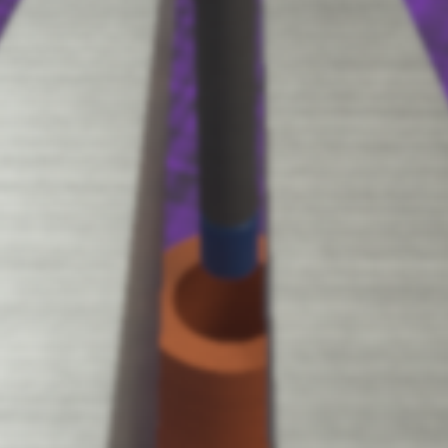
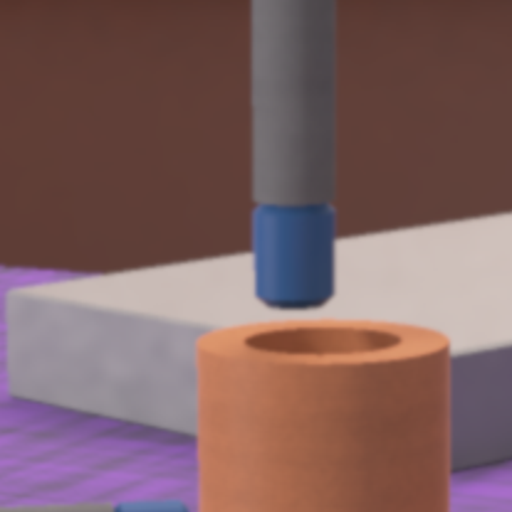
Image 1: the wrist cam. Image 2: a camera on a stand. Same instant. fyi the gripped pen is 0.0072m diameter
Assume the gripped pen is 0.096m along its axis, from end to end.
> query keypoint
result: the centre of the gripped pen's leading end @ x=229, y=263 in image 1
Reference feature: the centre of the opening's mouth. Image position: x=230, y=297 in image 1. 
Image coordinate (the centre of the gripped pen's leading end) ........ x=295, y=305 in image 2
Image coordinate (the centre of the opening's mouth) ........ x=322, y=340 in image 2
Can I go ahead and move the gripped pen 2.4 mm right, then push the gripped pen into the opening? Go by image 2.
Yes. It's already straight, so go ahead.
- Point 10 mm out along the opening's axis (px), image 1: x=229, y=237
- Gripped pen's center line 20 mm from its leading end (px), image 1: x=227, y=137
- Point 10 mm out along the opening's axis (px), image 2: x=322, y=230
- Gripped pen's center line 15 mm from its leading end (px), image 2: x=294, y=138
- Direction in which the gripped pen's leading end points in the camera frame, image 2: [0.02, 0.98, 0.18]
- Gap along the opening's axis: 3.2 mm
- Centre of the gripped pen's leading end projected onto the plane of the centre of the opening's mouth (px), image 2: x=295, y=340
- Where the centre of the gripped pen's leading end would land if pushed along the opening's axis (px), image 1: x=229, y=282
